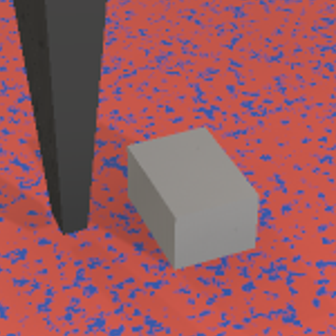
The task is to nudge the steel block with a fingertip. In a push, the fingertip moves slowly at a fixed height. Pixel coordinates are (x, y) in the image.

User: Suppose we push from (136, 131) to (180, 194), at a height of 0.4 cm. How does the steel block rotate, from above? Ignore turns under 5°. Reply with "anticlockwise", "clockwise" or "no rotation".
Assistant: no rotation

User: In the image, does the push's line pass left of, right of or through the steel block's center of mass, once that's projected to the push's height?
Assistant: Through it

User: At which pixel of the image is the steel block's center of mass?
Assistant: (190, 196)
